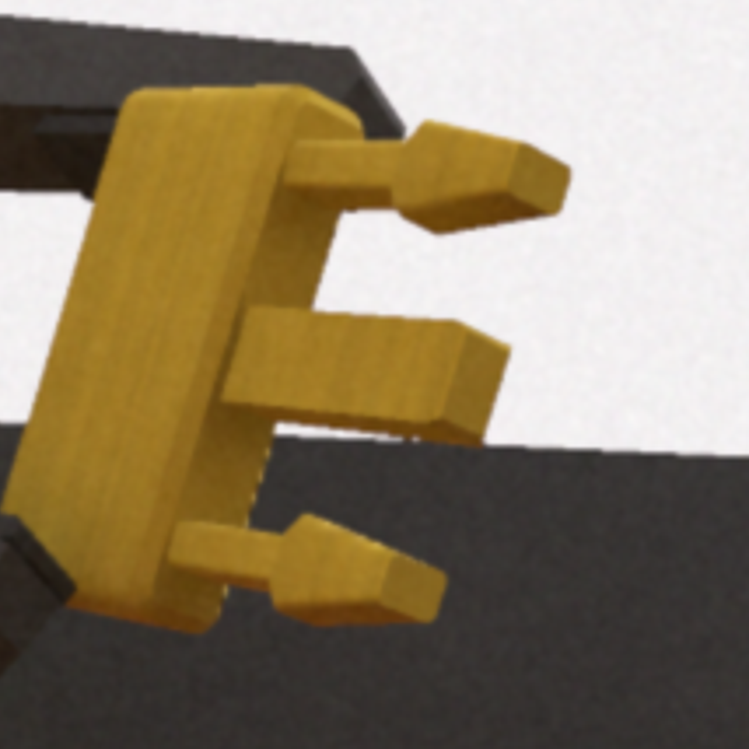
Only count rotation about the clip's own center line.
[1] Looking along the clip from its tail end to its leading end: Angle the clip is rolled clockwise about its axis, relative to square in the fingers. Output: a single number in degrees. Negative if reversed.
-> +24

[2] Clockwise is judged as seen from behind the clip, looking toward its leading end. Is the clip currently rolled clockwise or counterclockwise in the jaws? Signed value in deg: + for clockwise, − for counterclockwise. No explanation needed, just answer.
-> +24

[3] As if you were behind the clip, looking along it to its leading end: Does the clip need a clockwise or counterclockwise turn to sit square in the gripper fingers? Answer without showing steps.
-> Counterclockwise
